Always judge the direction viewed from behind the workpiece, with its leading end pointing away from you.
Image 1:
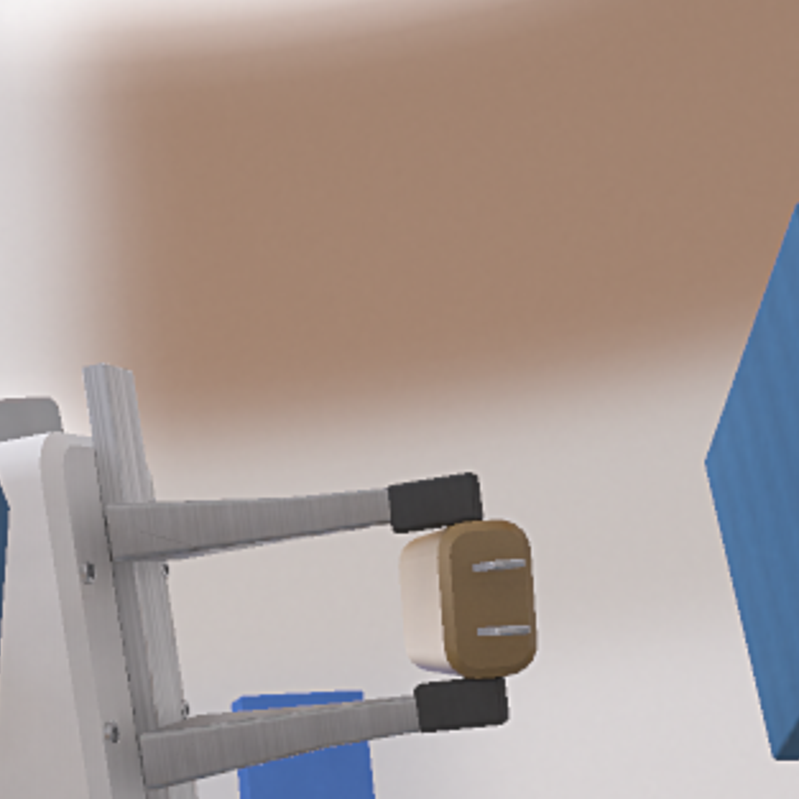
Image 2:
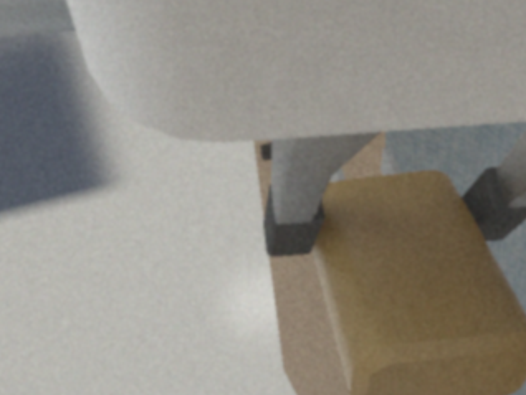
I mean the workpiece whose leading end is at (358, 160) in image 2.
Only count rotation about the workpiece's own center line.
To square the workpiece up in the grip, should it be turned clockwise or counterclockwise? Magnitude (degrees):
Clockwise, 3 degrees

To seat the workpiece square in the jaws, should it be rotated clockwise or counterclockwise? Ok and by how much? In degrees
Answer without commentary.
Clockwise, 3 degrees
